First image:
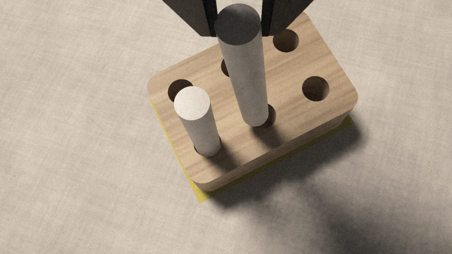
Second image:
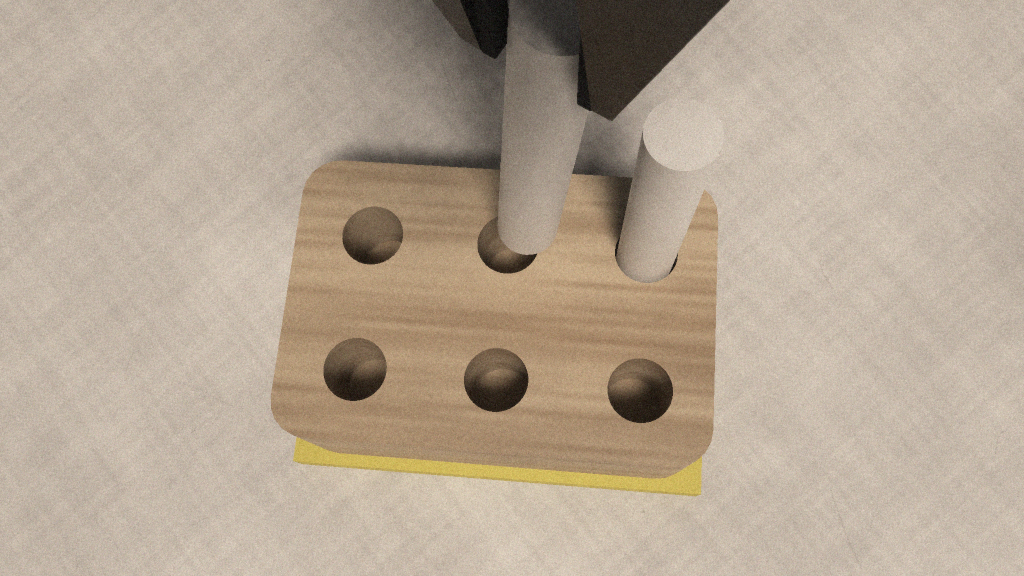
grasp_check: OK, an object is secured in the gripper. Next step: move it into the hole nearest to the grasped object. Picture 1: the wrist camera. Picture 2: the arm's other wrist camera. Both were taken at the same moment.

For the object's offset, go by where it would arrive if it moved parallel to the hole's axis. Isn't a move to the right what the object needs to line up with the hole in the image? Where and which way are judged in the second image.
No
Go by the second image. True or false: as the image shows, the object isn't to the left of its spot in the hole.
True
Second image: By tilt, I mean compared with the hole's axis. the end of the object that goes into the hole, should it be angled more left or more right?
right
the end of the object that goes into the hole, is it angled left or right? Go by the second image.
left
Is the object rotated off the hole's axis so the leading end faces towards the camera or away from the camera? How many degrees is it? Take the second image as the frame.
away, 2 degrees
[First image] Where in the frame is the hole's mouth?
(262, 115)
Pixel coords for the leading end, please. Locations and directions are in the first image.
(255, 113)
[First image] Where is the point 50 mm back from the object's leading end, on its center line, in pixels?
(247, 74)
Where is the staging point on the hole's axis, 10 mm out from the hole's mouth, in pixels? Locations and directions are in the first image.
(263, 109)
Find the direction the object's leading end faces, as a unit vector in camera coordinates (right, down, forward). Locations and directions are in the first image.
[0.13, 0.26, 0.96]
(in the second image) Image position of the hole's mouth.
(508, 244)
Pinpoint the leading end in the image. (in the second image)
(527, 226)
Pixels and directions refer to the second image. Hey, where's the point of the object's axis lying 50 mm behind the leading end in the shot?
(542, 131)
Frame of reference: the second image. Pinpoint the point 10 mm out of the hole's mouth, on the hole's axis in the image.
(505, 229)
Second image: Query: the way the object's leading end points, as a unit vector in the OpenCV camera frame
[-0.03, 0.25, 0.97]
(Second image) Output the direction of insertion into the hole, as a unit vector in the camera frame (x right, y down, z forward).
[0.05, 0.28, 0.96]
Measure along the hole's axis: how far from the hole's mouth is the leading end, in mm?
12 mm
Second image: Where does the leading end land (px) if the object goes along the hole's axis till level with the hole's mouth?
(528, 243)
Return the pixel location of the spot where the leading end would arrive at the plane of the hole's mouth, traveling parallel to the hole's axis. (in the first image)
(254, 120)
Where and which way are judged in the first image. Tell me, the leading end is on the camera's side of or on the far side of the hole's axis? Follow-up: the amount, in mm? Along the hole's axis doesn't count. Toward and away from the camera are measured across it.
camera's side, 3 mm
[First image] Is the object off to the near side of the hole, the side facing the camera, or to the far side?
near
